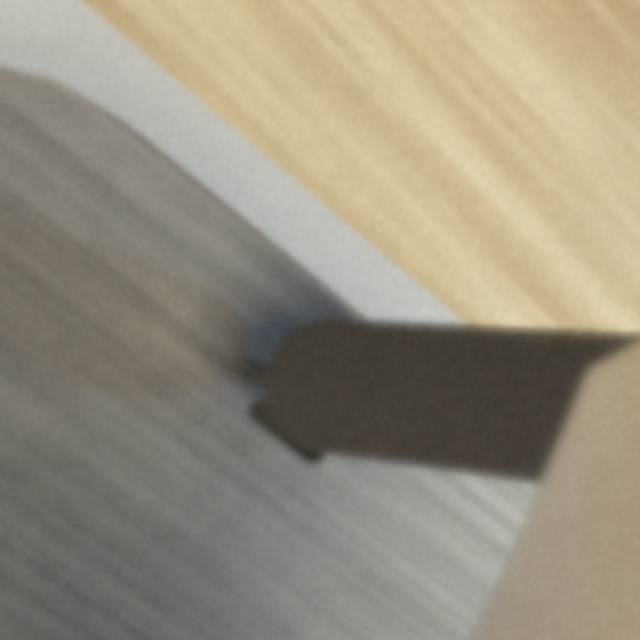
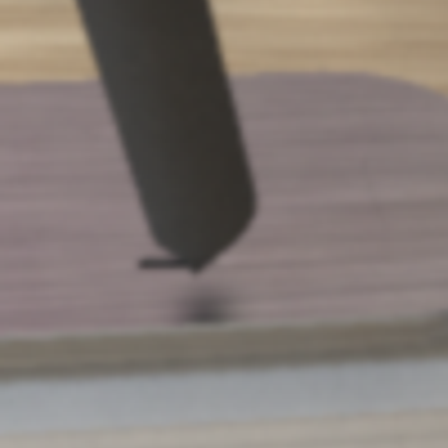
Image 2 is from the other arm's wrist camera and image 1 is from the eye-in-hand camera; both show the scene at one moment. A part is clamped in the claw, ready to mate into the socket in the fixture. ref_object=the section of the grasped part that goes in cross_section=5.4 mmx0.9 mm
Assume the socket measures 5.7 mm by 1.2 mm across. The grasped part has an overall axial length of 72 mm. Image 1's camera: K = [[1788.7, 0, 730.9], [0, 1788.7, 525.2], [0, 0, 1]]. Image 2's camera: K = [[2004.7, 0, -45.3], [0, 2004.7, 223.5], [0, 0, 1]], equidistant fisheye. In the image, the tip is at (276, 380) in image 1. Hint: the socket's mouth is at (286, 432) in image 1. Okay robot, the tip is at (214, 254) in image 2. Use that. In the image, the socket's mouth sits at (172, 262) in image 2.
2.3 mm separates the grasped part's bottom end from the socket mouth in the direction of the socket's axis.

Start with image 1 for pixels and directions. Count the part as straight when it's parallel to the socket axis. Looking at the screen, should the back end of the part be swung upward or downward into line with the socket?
downward
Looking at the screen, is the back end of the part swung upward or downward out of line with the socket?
upward
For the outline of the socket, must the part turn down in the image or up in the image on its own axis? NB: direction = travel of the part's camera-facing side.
up
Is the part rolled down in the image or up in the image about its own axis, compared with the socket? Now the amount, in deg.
31° down
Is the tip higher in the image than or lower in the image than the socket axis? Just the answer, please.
higher
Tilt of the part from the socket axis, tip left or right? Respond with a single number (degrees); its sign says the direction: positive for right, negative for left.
-24
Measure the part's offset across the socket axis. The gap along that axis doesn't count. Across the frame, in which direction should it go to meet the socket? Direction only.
right
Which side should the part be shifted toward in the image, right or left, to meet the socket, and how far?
Right, 0.8 mm
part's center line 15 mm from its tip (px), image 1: (416, 394)
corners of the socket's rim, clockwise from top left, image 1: (258, 398), (326, 450), (314, 464), (246, 413)
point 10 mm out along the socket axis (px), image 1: (313, 461)
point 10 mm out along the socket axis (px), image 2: (177, 163)
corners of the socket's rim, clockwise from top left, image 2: (139, 260), (203, 257), (206, 265), (141, 268)
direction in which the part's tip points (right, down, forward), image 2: [0.26, 0.56, 0.79]
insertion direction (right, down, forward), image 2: [0.02, 0.82, 0.57]
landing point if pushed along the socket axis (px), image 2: (213, 276)
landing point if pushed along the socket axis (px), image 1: (270, 375)
